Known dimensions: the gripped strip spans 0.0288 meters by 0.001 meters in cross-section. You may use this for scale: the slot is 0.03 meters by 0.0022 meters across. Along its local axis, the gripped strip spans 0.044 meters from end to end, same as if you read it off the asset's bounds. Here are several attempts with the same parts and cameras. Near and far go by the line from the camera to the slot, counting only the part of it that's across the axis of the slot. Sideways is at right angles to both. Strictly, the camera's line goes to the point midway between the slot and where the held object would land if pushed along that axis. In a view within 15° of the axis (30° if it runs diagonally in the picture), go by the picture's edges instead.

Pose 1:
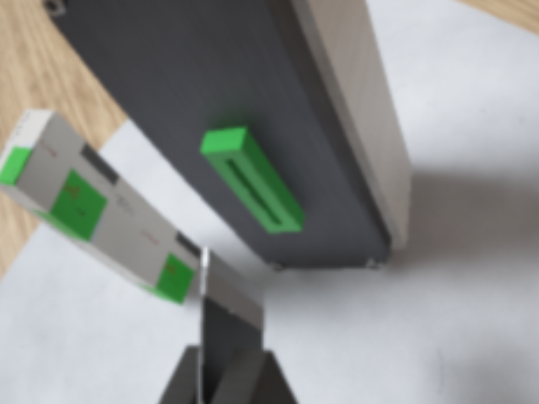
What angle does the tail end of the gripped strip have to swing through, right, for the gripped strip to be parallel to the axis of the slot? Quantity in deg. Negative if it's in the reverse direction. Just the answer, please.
-6.6

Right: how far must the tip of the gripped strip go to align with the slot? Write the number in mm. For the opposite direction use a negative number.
+1

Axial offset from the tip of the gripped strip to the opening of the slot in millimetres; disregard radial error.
18 mm

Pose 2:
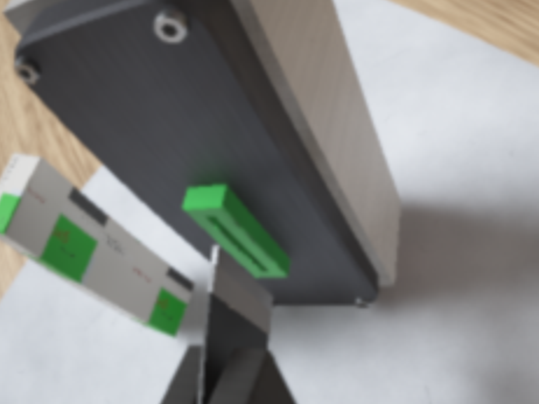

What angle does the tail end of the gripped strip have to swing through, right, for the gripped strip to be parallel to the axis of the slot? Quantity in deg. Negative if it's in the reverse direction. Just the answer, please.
-3.1

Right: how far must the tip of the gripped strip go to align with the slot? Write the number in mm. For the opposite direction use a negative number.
-3

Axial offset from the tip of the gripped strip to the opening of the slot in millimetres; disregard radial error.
7 mm

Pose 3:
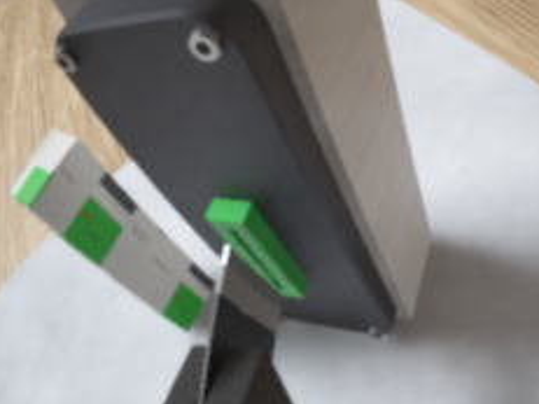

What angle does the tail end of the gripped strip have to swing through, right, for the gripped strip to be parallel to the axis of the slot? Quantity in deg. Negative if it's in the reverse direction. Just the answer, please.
-8.8

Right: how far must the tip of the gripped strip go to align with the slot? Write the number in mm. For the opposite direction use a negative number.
0

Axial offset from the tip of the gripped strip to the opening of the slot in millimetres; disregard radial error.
4 mm

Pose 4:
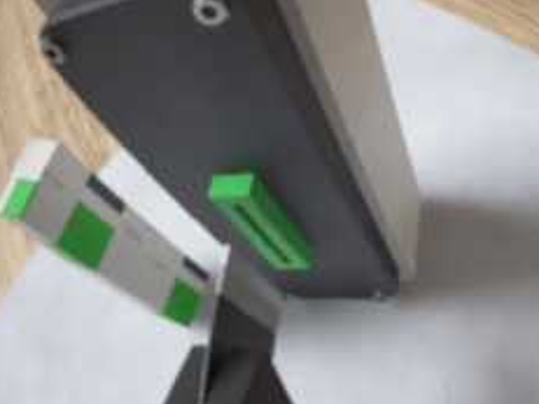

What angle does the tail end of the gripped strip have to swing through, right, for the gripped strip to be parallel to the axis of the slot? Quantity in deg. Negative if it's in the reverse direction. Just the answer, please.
0.0

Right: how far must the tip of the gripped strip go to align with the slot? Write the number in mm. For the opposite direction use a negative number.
0

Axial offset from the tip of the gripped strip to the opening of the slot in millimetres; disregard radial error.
9 mm

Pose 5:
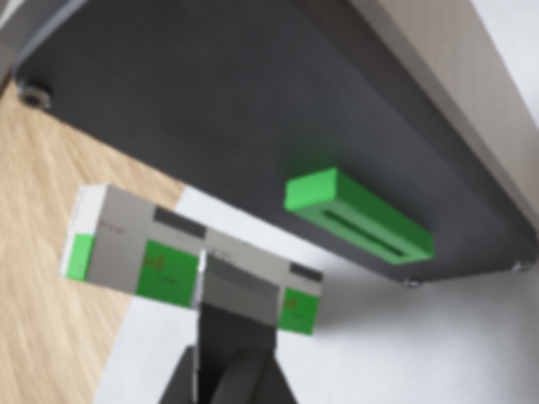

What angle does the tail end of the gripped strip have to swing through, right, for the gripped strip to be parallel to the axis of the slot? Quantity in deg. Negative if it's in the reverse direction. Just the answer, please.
+0.8

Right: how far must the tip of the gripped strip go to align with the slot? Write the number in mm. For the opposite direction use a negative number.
+26

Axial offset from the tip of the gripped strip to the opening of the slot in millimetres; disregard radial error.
1 mm

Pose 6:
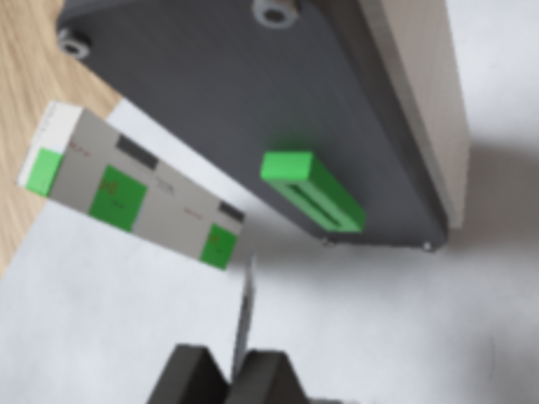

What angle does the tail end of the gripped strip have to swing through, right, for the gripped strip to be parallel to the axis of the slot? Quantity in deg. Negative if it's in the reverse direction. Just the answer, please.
+1.9

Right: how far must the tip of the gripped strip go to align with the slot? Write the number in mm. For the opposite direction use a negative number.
+12

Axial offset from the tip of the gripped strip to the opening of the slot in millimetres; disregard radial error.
15 mm

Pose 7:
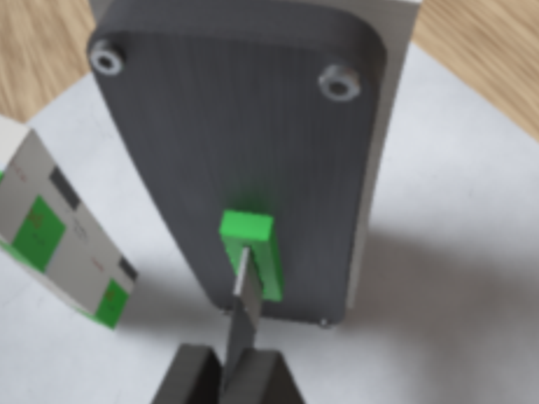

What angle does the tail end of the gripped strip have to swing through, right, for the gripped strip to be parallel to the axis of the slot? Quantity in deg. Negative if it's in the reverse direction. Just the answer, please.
+0.1

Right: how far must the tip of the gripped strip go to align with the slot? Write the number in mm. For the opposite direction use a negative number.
0

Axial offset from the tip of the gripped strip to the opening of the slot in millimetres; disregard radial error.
0 mm
